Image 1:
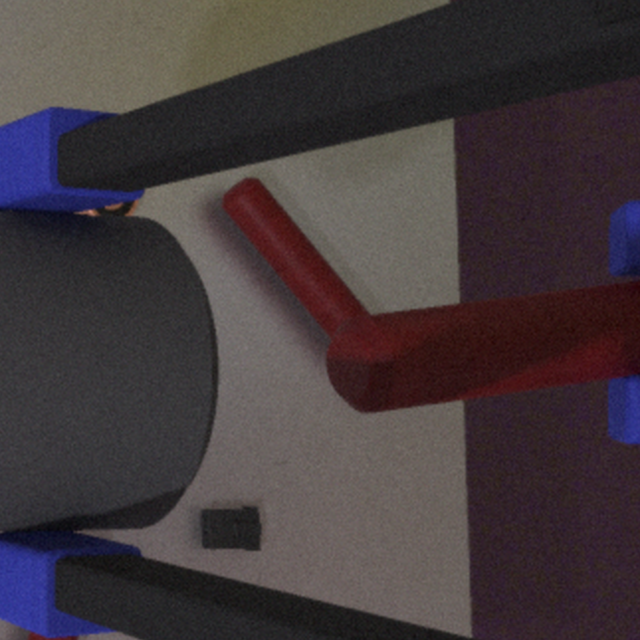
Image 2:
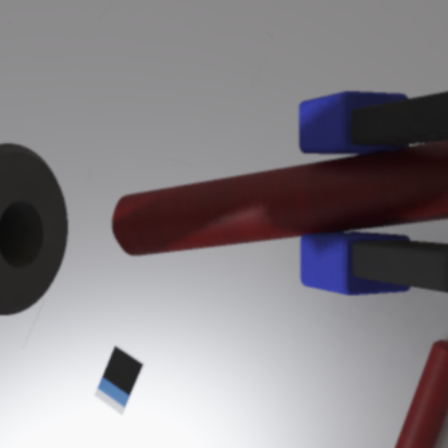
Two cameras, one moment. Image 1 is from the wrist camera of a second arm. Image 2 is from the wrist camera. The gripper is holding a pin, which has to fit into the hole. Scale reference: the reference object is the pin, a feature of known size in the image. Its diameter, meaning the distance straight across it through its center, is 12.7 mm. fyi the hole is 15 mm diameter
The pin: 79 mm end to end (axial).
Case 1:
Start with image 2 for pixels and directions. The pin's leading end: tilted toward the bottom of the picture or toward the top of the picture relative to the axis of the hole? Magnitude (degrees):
7.3 degrees down
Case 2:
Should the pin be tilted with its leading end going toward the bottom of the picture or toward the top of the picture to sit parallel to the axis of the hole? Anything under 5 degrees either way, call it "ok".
up
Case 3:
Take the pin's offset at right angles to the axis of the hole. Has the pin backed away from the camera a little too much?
No
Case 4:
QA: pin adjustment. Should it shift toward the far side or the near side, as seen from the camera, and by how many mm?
Far side, 1 mm
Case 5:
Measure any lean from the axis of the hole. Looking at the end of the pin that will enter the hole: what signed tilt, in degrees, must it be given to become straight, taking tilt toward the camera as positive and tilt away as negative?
2.3°
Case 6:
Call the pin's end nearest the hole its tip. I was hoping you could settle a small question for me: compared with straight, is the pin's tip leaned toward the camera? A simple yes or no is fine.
No
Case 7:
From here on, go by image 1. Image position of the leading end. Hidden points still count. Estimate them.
(347, 367)
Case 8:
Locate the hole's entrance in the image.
(139, 382)
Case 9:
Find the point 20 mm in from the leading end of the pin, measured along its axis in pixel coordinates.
(483, 348)
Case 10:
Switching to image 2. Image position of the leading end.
(124, 226)
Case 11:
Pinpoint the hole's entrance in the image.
(21, 234)
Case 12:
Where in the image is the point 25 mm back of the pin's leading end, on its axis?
(231, 210)
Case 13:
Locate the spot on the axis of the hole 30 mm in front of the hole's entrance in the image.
(132, 236)
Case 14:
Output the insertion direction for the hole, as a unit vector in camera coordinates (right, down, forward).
[-0.87, 0.01, 0.49]
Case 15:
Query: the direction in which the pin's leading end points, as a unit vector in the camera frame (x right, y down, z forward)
[-0.85, 0.14, 0.51]
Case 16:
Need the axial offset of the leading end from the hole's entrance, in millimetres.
29
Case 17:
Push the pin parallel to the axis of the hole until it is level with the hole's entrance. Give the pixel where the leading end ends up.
(18, 224)
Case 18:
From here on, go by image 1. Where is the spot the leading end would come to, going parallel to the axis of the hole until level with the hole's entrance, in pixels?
(143, 365)
